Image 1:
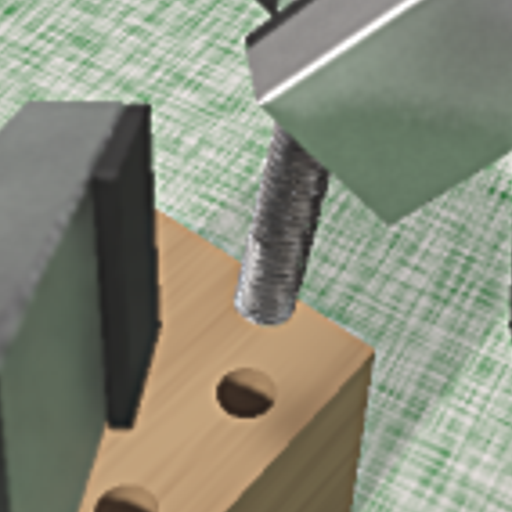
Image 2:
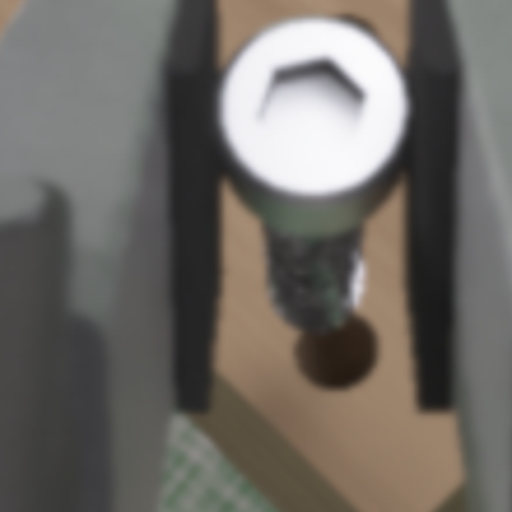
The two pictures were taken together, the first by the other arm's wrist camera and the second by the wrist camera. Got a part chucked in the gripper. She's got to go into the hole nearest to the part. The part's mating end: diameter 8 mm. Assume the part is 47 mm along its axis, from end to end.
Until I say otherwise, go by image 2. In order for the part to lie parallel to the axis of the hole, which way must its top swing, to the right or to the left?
left
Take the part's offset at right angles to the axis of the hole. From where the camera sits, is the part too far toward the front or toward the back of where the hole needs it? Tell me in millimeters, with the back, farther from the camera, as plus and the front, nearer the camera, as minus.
-1.7 mm
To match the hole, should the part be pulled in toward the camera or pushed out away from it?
Pushed out
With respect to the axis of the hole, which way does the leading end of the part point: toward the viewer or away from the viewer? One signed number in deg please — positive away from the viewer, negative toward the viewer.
11
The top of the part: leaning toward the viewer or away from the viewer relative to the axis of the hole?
toward
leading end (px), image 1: [263, 306]
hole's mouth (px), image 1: [246, 393]
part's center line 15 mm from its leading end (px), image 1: [286, 215]
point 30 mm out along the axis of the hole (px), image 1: [251, 247]
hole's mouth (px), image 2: [336, 349]
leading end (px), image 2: [313, 289]
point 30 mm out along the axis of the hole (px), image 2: [297, 213]
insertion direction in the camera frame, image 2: [0.12, 0.52, 0.85]
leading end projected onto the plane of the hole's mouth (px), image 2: [336, 367]
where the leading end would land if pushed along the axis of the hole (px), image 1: [259, 391]
